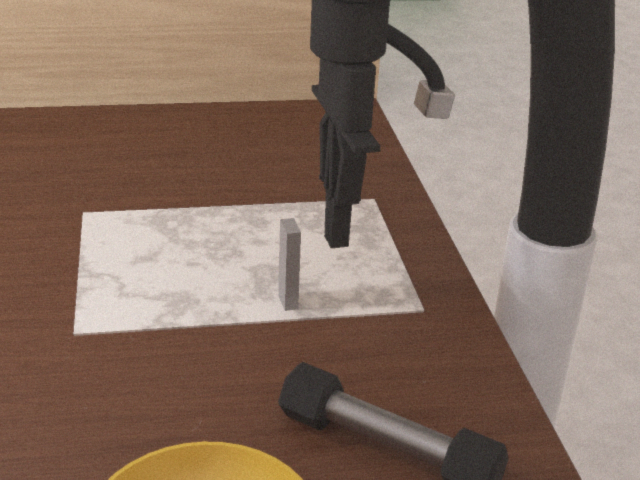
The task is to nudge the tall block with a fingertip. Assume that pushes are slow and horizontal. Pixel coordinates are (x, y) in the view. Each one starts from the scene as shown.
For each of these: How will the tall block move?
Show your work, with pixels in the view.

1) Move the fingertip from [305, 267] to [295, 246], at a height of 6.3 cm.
Center of mass: [289, 264]
The push is 6.3 cm up, and the edge of the base is 1.3 cm past the center of mass.
Tipping takes table friction over about 0.2, and most tables have more.
Answer: It starts to tip over.

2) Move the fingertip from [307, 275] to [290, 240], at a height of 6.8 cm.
Center of mass: [289, 264]
The push is 6.8 cm up, and the edge of the base is 1.3 cm past the center of mass.
Tipping takes table friction over about 0.2, and most tables have more.
Answer: It starts to tip over.
